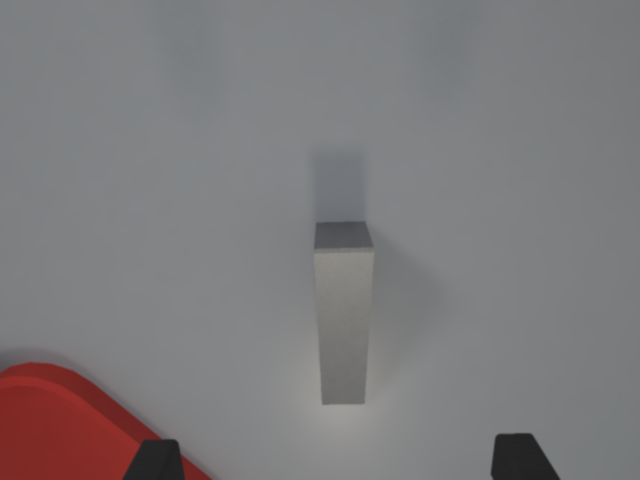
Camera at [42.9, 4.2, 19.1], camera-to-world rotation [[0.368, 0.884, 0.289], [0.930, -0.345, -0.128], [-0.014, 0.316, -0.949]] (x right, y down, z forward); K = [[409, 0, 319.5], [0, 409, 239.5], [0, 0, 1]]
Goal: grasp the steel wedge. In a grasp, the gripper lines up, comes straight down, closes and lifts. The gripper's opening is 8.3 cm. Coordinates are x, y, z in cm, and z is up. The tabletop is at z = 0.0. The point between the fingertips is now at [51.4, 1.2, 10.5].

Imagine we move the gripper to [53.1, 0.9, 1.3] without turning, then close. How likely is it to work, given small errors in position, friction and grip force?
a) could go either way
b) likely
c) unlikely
b
